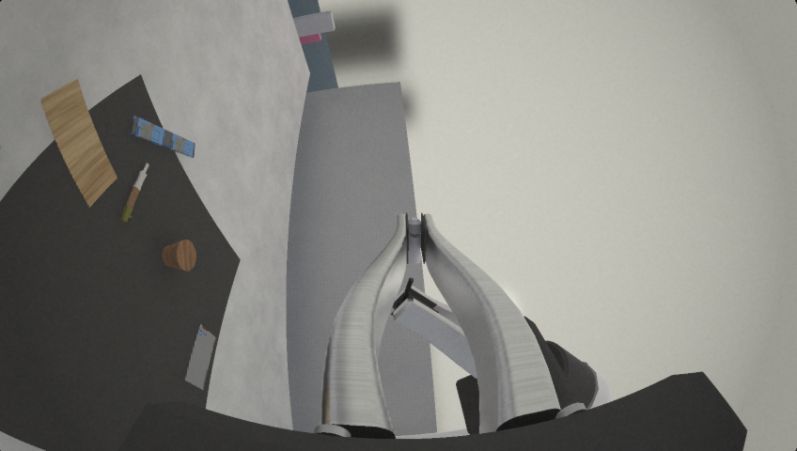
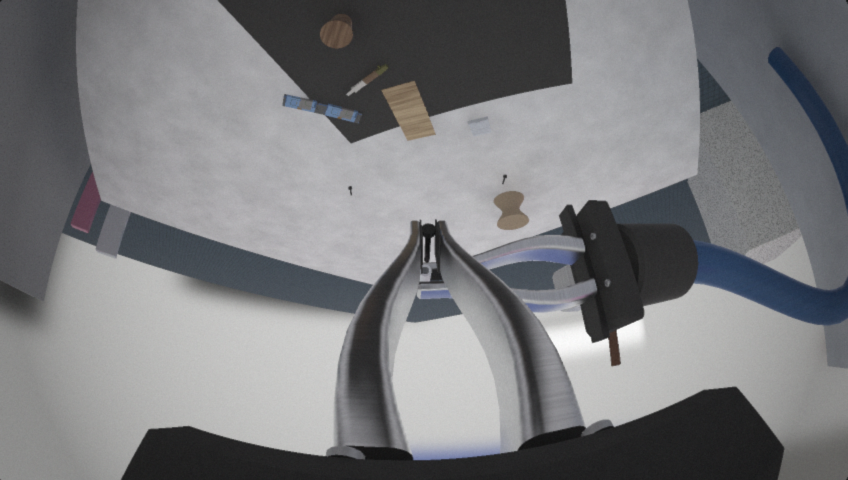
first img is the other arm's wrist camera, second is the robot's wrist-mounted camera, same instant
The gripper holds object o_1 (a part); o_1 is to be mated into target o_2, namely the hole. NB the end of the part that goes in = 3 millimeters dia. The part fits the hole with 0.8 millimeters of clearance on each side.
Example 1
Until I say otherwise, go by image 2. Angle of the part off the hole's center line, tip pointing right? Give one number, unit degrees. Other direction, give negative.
+3
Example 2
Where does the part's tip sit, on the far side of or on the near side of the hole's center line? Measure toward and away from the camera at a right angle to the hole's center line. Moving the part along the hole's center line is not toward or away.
far side
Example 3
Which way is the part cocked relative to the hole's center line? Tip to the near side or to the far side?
near side
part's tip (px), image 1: (411, 279)
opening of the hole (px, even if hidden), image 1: (413, 261)
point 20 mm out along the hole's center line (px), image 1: (412, 291)
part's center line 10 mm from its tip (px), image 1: (406, 293)
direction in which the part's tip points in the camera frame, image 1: [0.26, -0.90, -0.36]
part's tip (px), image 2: (426, 260)
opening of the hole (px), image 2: (425, 270)
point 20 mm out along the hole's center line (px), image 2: (427, 254)
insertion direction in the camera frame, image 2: [-0.05, 0.48, 0.88]
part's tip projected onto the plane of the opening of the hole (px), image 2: (425, 268)
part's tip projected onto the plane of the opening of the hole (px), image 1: (411, 261)
